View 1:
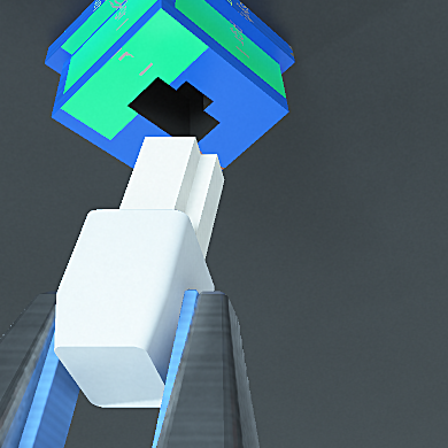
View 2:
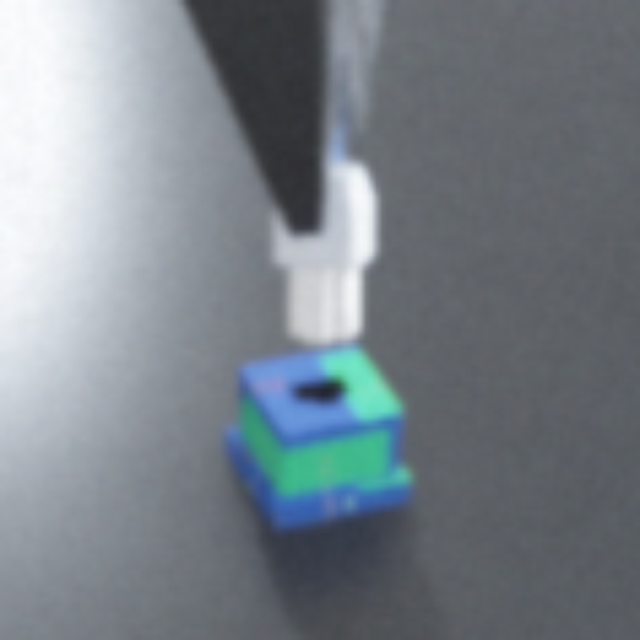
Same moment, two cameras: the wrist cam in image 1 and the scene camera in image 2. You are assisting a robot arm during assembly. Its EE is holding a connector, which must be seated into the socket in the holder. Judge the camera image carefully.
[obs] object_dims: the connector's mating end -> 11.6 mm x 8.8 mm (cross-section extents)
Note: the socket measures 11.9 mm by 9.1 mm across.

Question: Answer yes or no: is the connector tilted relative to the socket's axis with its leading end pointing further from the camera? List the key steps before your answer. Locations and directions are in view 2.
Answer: Leading end at (323, 333)
10 mm back along its center line: (323, 284)
If it were straight, that would be at (326, 290)
The difference has a component of 7.4 px further from the camera
At about 2.85 px/mm, that's 7.4 / 2.85 = 2.6 mm
Its tail end leans asin(2.6 / 10) = 15° that way, so its leading end points nearer to the camera
Answer: No
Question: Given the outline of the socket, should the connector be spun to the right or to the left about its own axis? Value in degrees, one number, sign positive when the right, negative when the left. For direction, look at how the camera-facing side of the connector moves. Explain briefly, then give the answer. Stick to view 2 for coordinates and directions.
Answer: Across its leading end, its midline runs from (295, 331) to (353, 335)
Matched to the socket, that would run from (296, 337) to (351, 329)
So it's rolled about 37° to the left
Answer: +37
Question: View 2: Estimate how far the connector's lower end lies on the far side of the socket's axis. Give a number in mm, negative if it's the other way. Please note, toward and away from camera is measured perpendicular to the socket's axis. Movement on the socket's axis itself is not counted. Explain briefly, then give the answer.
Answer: View 2: leading end at (323, 333), socket at (320, 389)
View 1: leading end at (181, 166), socket at (174, 114)
Let g be the gap along the axis, d the offset away from view 2's camera, and s the offset to the right in view 2
s ≈ 0.2 mm
In view 2 it looks 10.9 mm out along the axis: 0.82 g + 0.58 d = 10.9
In view 1 it looks 0.9 mm across the axis (right is positive): -0.89 d - 0.45 s = 0.9
Solving: g = 14.1 mm, d = -1.1 mm
Answer: -1.1
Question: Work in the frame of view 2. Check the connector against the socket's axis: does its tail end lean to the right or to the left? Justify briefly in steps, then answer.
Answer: Leading end at (323, 333)
10 mm back along its center line: (323, 284)
If it were straight, that would be at (326, 290)
The difference has a component of 3.2 px to the left
At about 5.22 px/mm, that's 3.2 / 5.22 = 0.6 mm
Its tail end leans asin(0.6 / 10) = 3° that way, so its leading end points to the right
Answer: Left
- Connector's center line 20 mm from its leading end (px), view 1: (146, 283)
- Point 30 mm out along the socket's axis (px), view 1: (174, 247)
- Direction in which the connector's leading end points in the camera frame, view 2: [0.03, 0.91, 0.41]
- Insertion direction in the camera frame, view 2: [-0.01, 0.77, 0.64]
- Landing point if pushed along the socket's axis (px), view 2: (320, 392)
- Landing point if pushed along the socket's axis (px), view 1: (181, 111)
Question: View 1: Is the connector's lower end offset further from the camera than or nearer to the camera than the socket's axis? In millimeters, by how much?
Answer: 0.6 mm nearer
